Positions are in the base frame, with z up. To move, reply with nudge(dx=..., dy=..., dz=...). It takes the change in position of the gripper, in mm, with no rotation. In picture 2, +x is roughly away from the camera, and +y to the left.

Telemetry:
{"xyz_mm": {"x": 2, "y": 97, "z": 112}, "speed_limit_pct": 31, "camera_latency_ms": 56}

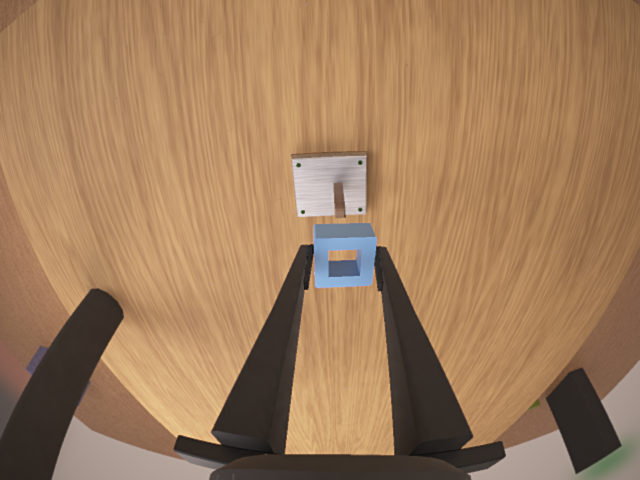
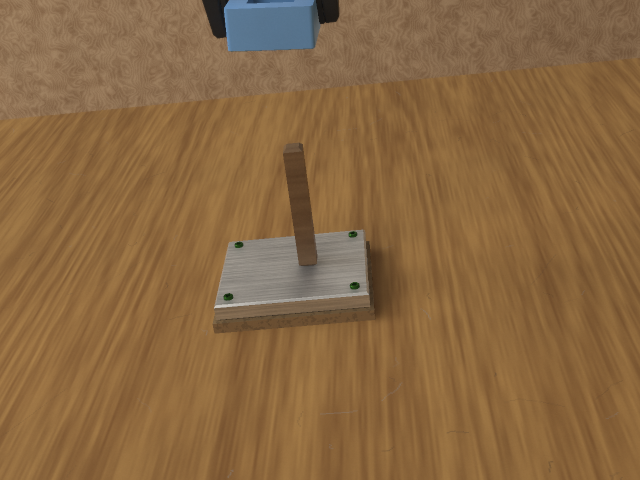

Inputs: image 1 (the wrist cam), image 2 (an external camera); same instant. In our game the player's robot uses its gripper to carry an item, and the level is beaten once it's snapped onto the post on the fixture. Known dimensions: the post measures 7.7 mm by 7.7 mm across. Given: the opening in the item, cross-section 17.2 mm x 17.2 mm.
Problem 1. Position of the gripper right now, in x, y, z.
{"x": 2, "y": 97, "z": 112}

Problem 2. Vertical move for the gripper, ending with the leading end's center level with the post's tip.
nudge(dx=0, dy=0, dz=-43)

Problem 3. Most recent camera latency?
56 ms

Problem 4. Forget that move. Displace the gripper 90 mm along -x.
nudge(dx=-90, dy=0, dz=0)
